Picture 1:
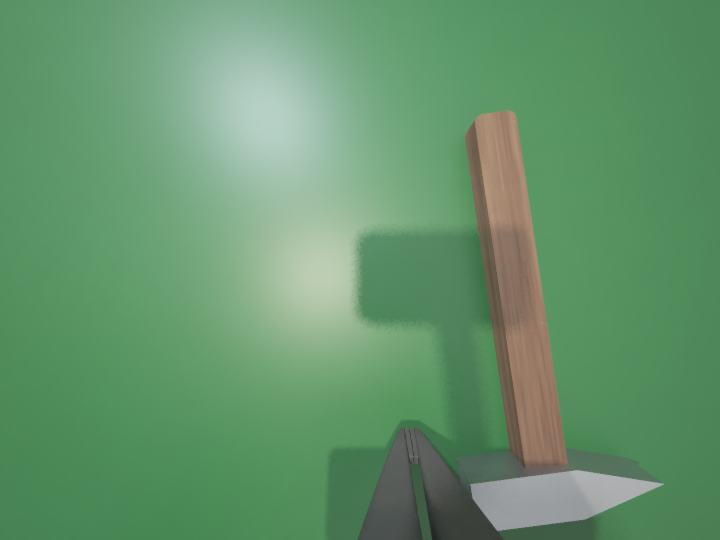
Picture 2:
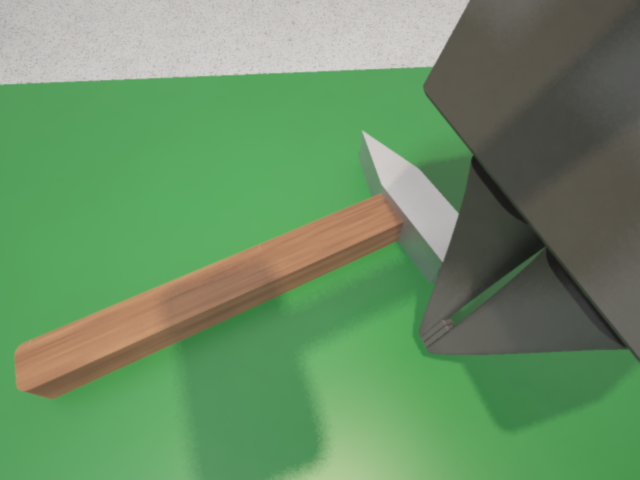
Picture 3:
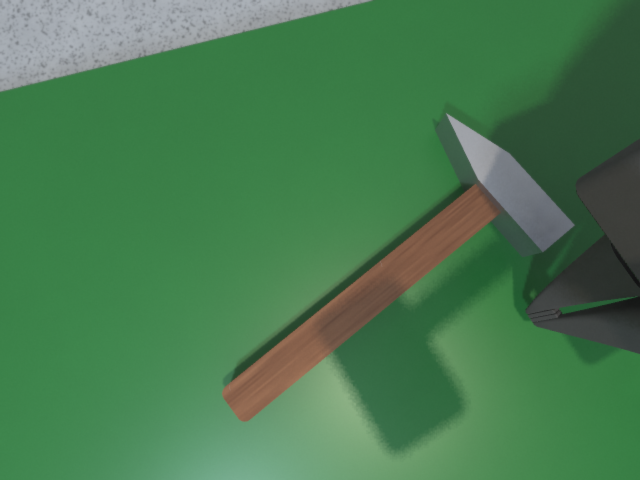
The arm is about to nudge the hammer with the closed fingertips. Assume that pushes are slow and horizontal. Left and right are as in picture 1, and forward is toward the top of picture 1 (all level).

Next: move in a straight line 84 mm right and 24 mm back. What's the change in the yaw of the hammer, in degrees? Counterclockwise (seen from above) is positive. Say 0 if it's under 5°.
0

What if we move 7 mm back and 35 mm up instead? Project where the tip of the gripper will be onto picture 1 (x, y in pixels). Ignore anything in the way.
(422, 495)

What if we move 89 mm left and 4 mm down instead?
(221, 426)
